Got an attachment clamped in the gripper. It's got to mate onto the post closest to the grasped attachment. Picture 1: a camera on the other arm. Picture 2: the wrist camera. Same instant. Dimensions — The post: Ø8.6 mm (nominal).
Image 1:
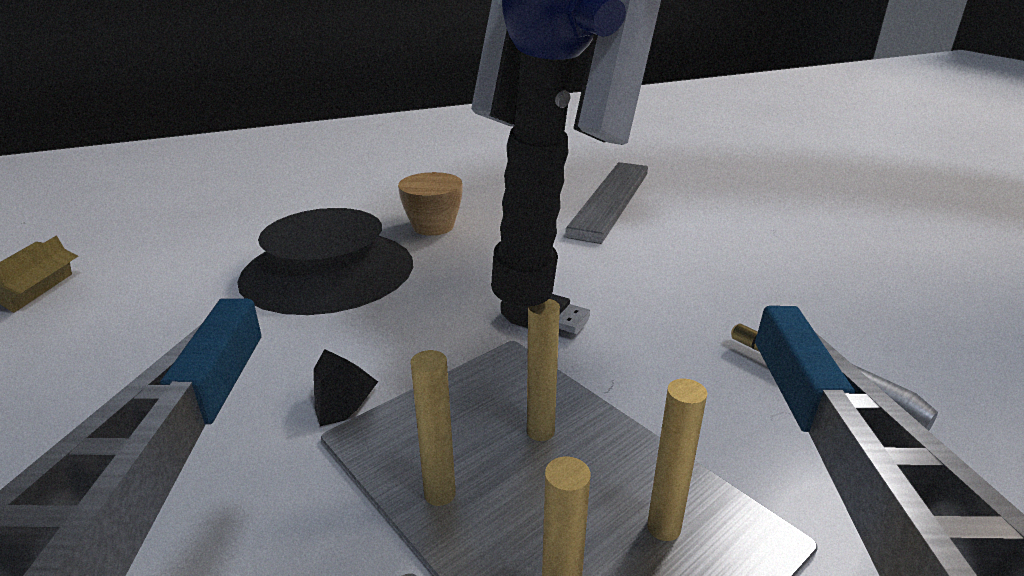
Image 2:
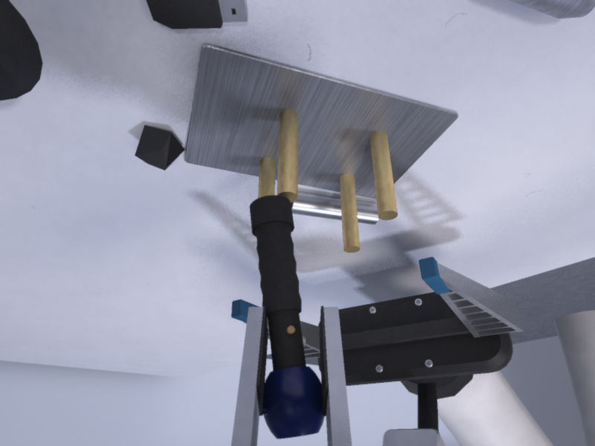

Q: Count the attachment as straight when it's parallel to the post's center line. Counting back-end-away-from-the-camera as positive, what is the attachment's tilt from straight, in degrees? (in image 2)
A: 3 degrees
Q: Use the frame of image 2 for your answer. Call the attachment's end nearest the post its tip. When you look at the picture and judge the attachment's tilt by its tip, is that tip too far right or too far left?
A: The tip is too far left.
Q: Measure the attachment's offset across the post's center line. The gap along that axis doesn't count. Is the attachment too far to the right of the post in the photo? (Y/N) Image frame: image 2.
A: N
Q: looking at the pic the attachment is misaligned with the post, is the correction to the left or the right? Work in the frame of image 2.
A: to the right
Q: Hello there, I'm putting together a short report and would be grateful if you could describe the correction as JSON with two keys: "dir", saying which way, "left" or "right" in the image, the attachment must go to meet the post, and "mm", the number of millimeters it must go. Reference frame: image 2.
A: {"dir": "right", "mm": 6.9}
